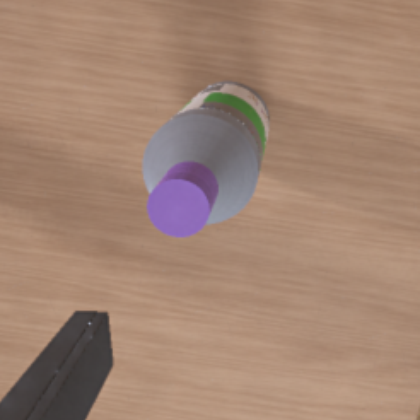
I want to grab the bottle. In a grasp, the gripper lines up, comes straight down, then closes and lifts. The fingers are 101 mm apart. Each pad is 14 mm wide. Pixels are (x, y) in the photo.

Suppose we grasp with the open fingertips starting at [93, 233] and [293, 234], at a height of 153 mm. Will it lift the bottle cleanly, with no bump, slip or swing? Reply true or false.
false
